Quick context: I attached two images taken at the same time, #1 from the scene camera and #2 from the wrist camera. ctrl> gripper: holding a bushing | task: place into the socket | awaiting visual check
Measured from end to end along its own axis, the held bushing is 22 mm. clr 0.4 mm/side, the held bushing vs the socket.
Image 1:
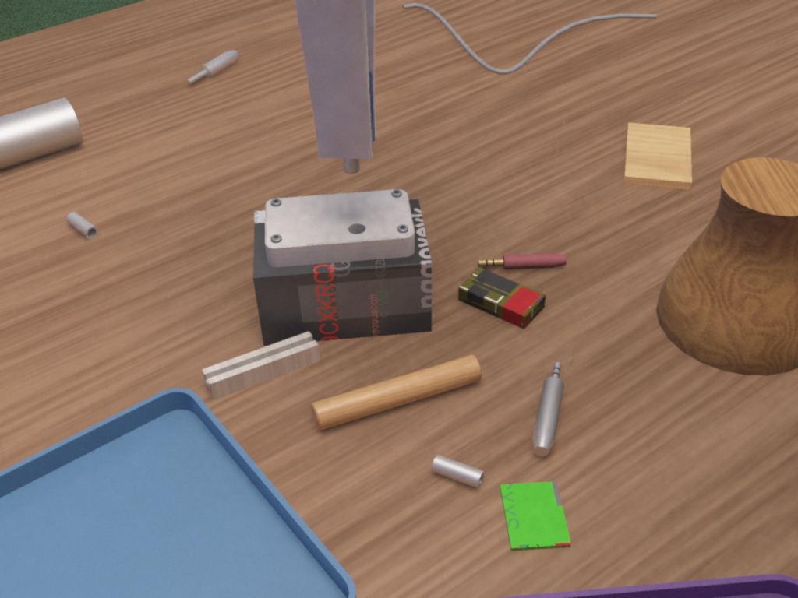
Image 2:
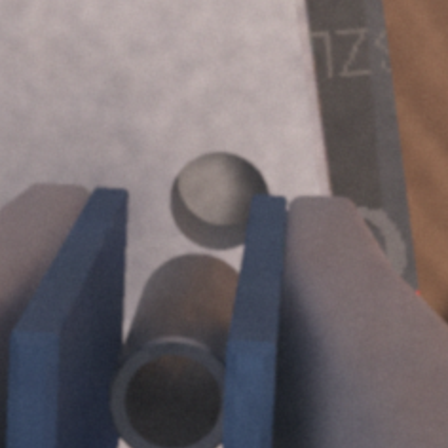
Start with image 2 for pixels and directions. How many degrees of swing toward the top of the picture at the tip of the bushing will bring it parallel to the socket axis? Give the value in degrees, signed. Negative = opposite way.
0

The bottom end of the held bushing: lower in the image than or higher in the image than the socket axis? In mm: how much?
0.6 mm lower

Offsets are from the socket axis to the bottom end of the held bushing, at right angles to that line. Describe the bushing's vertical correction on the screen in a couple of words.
Move it up
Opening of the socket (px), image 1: x=356, y=228
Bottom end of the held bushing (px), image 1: x=351, y=169
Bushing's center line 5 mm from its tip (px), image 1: x=351, y=160
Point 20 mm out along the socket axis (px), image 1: x=354, y=194
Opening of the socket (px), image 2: x=219, y=201
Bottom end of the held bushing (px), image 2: x=195, y=307
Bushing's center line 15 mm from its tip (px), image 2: x=180, y=370
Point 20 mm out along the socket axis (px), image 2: x=206, y=254
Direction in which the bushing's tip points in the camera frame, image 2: [-0.03, -0.12, 0.99]
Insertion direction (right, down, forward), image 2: [-0.03, -0.12, 0.99]
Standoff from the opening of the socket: 33.4 mm
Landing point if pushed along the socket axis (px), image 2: x=219, y=208
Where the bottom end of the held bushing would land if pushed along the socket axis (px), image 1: x=355, y=228

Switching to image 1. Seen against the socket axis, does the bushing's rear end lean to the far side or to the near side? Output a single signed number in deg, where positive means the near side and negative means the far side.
0
